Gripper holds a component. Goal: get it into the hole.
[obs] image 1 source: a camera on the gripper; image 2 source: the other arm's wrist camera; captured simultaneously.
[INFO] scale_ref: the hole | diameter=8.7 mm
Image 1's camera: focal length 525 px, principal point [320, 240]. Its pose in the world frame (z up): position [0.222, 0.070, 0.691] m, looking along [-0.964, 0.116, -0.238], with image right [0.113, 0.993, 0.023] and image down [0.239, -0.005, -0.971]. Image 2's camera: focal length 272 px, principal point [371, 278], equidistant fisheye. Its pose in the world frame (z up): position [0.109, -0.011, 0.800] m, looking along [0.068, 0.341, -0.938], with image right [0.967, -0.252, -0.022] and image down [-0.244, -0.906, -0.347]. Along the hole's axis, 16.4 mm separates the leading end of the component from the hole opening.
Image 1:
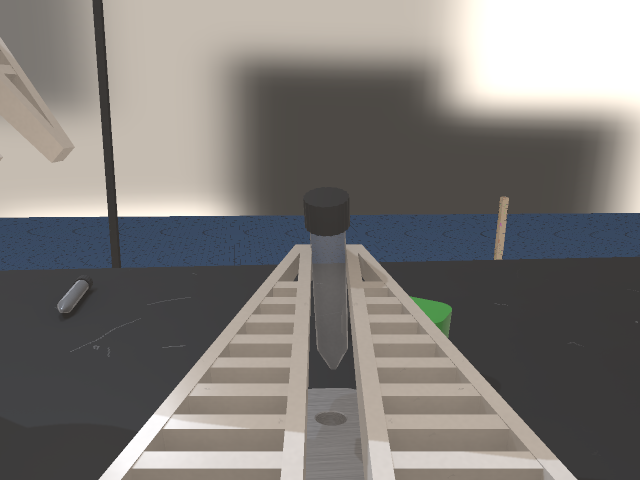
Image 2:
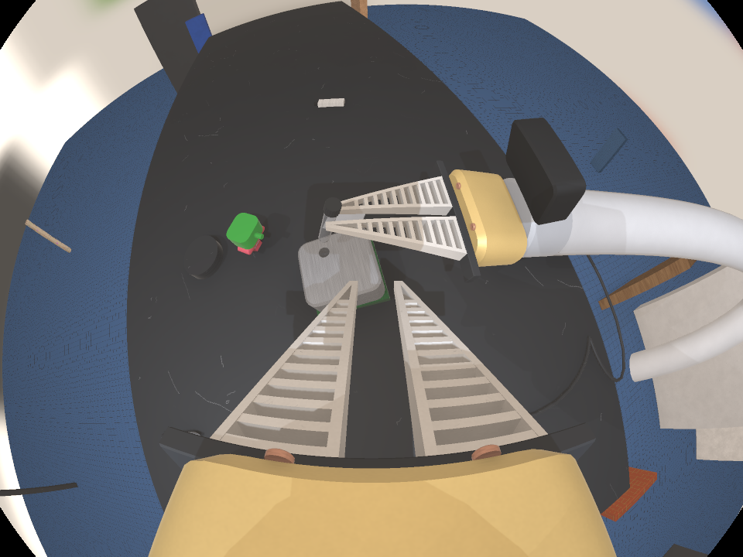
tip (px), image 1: [333, 366]
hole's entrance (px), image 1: [331, 417]
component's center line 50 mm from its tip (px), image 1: [326, 199]
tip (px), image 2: [322, 241]
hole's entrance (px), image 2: [323, 252]
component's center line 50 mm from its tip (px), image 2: [333, 204]
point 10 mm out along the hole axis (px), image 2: [320, 246]
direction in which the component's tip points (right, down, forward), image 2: [-0.28, 0.31, 0.91]
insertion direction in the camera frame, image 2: [0.14, 0.31, 0.94]
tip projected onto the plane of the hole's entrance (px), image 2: [329, 250]
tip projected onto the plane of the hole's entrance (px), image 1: [332, 425]

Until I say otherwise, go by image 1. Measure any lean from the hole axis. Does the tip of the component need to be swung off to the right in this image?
No.

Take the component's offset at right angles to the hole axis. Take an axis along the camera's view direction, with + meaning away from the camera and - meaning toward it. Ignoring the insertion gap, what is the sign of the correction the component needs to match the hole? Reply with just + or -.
+

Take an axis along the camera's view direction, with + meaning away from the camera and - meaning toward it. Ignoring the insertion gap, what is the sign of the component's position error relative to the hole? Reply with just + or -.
-

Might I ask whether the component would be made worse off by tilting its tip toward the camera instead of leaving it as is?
No

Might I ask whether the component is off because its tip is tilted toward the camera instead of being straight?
No

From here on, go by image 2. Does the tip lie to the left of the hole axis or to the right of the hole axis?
right

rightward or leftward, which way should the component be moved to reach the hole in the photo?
leftward
